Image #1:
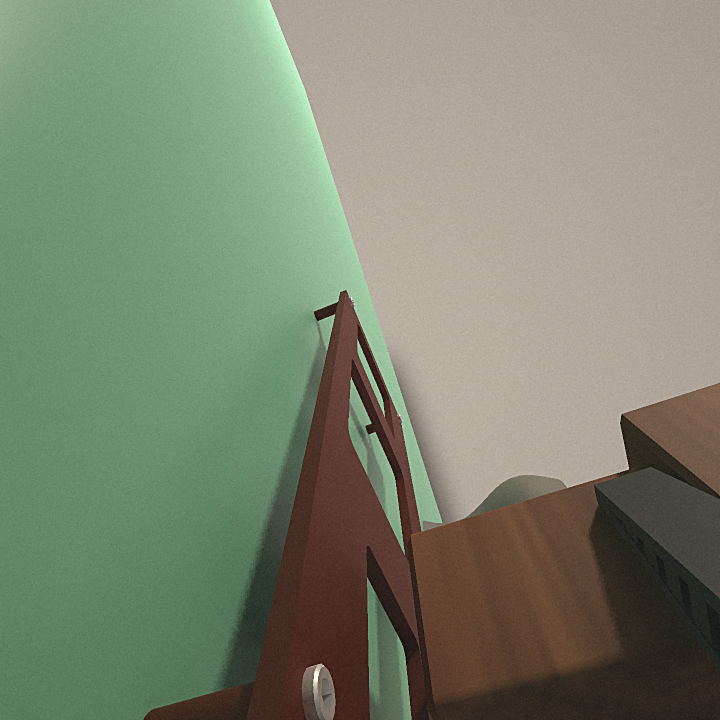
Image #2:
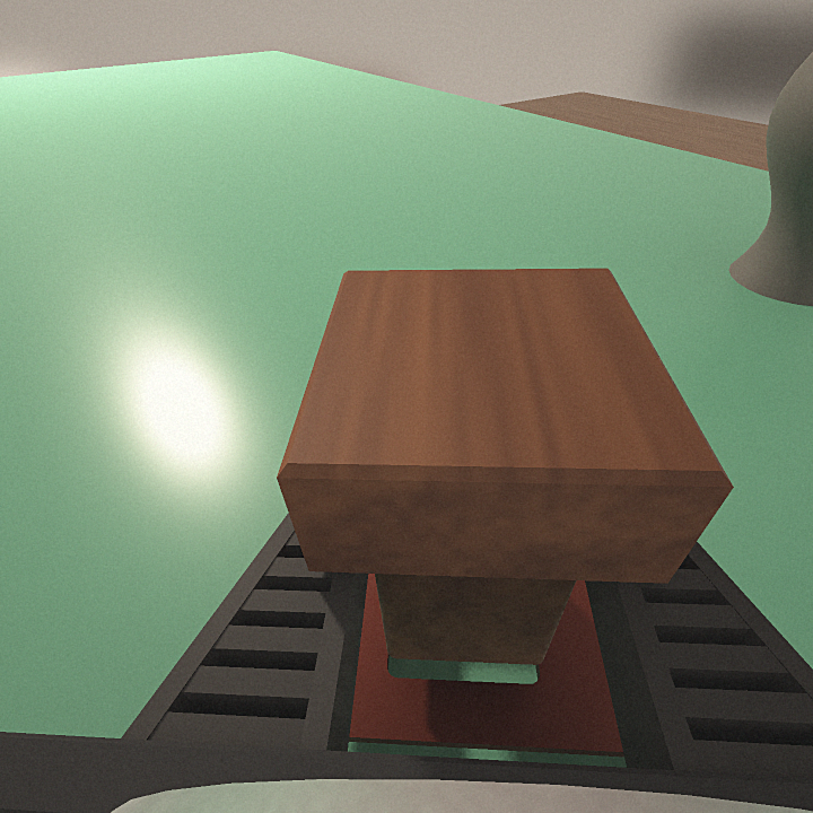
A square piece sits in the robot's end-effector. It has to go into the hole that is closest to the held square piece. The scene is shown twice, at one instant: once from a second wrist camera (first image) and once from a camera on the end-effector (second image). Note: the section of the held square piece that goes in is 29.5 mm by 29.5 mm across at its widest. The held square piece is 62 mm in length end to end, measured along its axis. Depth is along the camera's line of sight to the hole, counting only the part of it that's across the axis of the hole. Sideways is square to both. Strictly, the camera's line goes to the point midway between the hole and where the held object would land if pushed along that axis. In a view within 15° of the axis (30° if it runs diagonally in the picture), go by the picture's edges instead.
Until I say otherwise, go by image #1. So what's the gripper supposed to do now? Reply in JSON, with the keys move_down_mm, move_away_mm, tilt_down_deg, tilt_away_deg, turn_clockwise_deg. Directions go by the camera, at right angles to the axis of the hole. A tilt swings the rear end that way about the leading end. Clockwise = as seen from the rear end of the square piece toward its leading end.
{"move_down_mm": 0.1, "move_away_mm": -0.2, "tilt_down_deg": -1, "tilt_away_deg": 0, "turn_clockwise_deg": 0}
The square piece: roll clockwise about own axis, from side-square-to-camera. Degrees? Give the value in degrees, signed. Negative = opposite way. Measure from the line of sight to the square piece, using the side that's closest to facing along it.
33
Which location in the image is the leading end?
(441, 664)
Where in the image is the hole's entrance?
(401, 676)
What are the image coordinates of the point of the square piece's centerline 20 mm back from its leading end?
(563, 634)
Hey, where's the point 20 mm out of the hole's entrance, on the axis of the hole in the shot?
(519, 644)
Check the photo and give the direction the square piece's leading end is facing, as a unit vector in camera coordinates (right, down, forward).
[-0.93, 0.34, 0.14]
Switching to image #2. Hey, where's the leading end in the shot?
(462, 588)
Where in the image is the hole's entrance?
(460, 605)
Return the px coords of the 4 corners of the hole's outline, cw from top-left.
(396, 542), (521, 546), (541, 684), (386, 677)
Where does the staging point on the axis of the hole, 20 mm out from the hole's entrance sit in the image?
(464, 556)
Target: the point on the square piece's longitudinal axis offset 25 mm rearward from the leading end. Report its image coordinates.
(468, 520)
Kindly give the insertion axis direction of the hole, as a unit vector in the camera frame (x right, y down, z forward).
[0.04, 0.75, 0.67]
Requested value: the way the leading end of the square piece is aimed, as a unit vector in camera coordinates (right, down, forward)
[0.04, 0.74, 0.67]
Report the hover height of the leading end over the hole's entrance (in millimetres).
7.0 mm
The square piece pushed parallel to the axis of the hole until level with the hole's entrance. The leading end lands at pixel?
(461, 604)
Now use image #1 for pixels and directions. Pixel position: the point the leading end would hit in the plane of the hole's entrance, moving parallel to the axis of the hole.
(401, 675)
